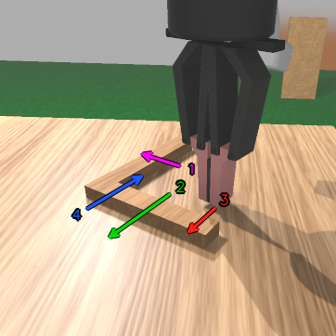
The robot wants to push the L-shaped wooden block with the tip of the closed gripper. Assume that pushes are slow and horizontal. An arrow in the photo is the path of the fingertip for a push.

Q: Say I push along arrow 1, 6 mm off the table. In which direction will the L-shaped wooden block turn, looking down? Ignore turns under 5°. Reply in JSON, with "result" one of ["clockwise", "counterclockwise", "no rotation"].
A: {"result": "counterclockwise"}
